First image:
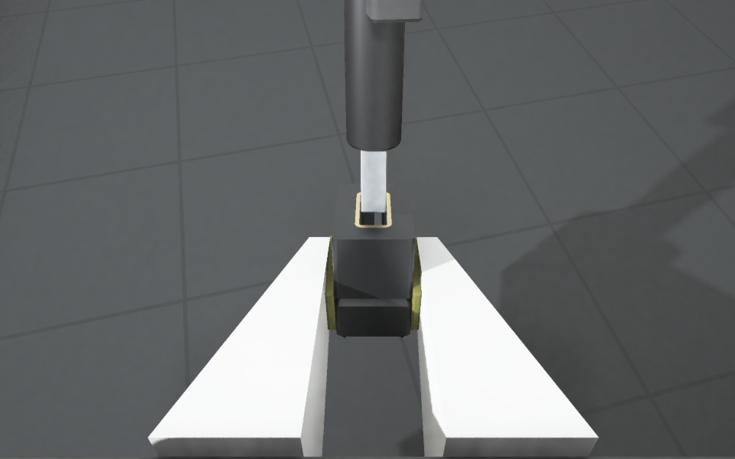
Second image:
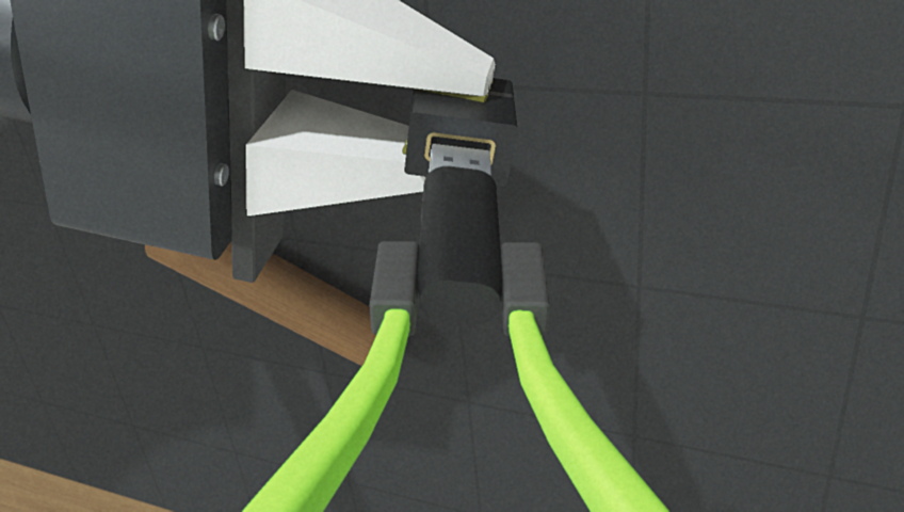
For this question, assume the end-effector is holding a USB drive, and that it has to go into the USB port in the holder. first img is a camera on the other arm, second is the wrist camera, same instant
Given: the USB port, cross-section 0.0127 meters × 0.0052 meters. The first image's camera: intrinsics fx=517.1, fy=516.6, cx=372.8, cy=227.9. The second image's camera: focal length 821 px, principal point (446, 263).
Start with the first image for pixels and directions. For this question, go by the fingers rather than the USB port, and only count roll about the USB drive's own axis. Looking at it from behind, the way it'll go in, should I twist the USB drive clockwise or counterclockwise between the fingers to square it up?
counterclockwise
